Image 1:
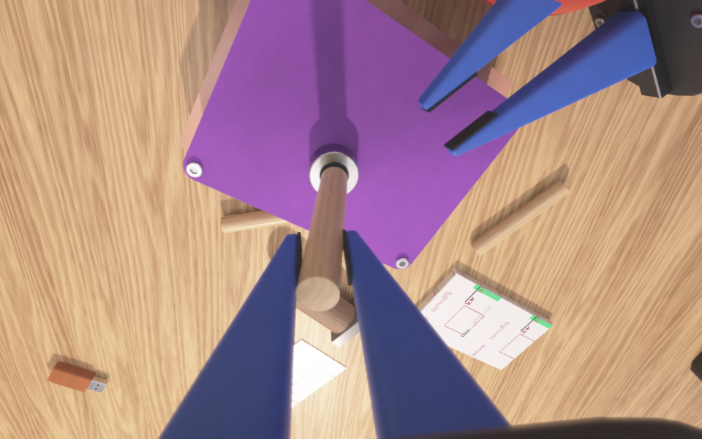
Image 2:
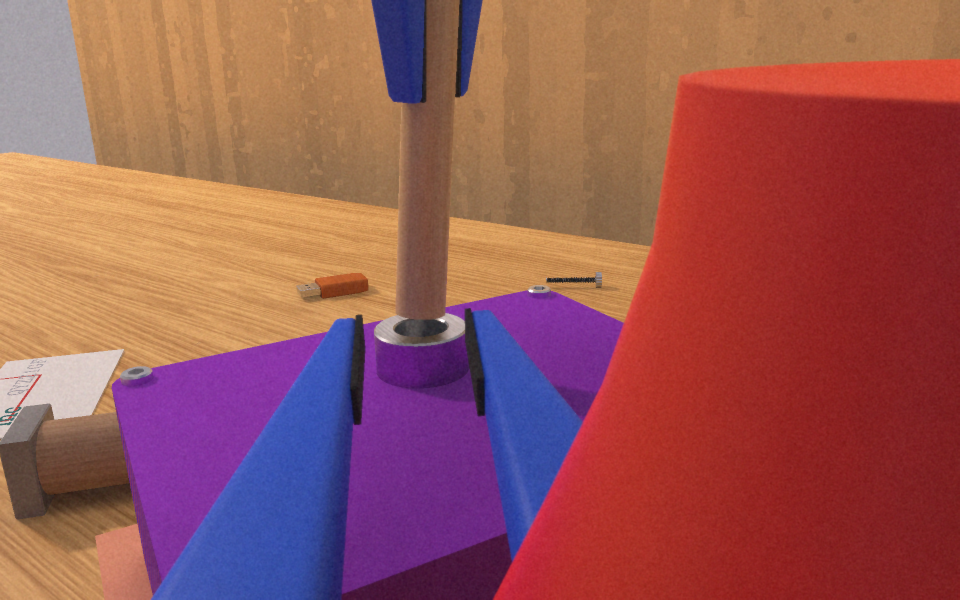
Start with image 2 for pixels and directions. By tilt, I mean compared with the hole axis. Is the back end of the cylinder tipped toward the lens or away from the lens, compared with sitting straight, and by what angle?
Away from the lens, 4°
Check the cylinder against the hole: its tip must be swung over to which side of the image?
Right
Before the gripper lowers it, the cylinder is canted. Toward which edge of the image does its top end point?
Right
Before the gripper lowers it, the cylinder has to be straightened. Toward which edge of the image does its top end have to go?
Left
